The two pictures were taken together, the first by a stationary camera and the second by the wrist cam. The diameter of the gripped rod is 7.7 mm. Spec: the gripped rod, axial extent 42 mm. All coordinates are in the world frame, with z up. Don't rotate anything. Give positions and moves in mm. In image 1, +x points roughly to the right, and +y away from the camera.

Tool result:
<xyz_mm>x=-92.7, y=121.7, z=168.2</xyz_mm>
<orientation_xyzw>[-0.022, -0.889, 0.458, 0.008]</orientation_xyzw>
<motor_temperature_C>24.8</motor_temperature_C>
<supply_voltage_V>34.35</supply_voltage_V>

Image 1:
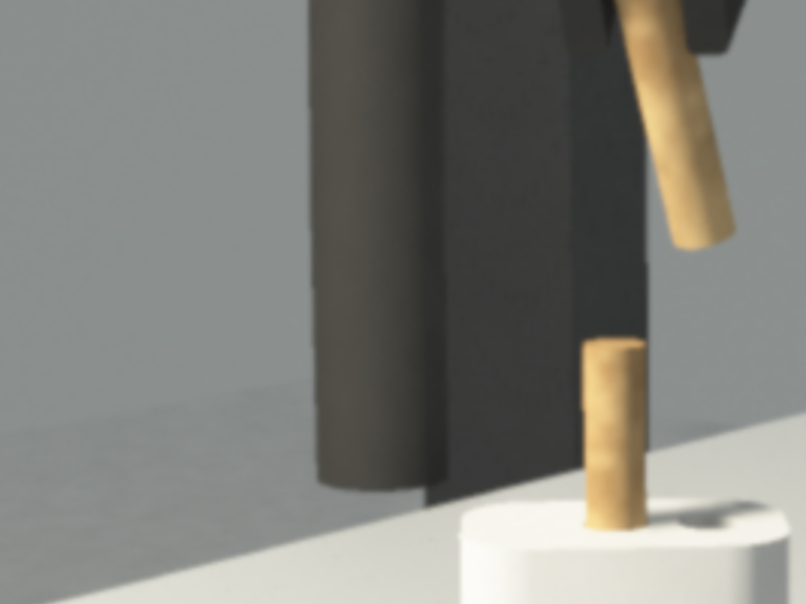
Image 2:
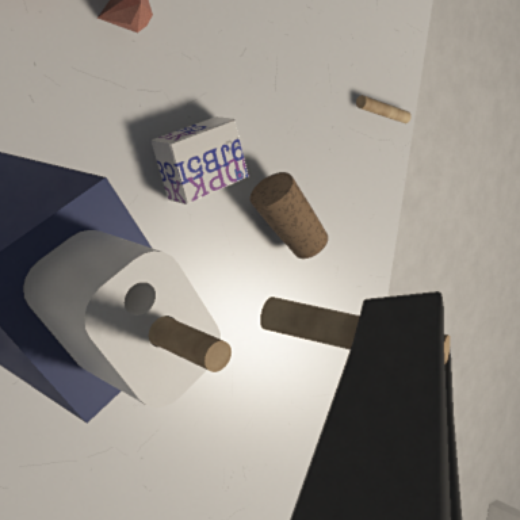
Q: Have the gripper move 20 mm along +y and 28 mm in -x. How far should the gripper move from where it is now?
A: x=-28.0, y=20.0, z=0.0

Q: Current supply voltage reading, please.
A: 34.35 V
